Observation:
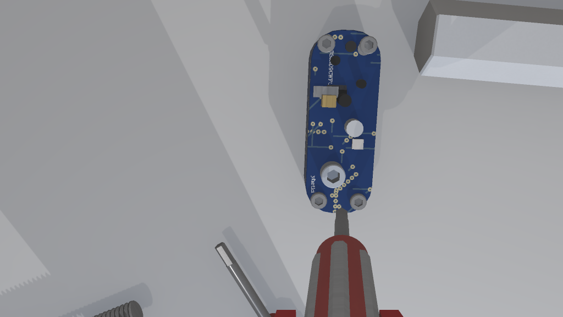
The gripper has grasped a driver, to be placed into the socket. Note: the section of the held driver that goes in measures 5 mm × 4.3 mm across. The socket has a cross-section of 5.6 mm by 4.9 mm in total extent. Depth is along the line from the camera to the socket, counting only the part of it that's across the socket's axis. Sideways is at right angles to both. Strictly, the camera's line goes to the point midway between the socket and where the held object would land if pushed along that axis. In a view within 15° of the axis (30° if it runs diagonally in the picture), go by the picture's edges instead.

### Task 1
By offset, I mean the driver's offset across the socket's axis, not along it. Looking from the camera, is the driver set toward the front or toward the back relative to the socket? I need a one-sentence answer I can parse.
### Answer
It is set toward the back.

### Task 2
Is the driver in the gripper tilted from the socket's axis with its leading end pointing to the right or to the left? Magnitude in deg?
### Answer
6° right

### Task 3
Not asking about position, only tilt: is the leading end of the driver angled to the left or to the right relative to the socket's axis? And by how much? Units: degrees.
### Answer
6° right
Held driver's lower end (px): [341, 213]
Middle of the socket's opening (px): [333, 176]
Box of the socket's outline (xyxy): [327, 169, 339, 183]
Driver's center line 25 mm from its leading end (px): [341, 236]
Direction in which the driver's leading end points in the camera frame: [0.12, -0.19, 0.97]

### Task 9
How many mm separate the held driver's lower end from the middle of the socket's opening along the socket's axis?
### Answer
Can't tell exactly from nearly end-on: roughly 0 to 13 mm. A side view would settle it.
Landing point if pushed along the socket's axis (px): [339, 208]
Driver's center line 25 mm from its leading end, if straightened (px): [350, 236]
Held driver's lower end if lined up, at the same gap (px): [335, 181]
